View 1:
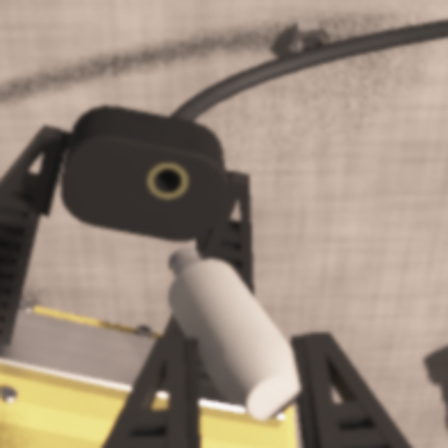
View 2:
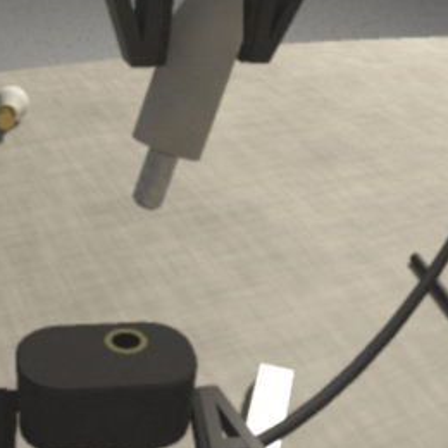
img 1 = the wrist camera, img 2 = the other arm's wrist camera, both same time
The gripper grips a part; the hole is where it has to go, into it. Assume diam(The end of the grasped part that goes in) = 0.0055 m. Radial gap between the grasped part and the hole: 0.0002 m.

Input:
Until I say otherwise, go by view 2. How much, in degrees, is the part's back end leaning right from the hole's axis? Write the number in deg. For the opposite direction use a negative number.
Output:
+16
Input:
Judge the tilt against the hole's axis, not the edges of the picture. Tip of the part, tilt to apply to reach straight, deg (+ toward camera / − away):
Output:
-8°
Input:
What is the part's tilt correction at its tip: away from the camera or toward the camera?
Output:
The tip needs 8° away from the camera.
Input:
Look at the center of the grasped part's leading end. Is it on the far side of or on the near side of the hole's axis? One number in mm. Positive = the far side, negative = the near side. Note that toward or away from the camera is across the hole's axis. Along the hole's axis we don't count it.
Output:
+0.7
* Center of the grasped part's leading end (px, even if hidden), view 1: (181, 258)
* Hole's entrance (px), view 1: (167, 181)
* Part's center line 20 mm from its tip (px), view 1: (222, 321)
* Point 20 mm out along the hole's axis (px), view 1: (168, 232)
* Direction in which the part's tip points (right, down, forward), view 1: [-0.32, -0.39, 0.86]
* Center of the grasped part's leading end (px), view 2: (145, 205)
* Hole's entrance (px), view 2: (126, 340)
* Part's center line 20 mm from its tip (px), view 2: (183, 98)
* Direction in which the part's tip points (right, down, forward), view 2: [-0.29, 0.90, 0.33]
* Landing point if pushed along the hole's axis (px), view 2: (136, 339)
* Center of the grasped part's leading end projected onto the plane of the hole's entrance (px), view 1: (178, 181)
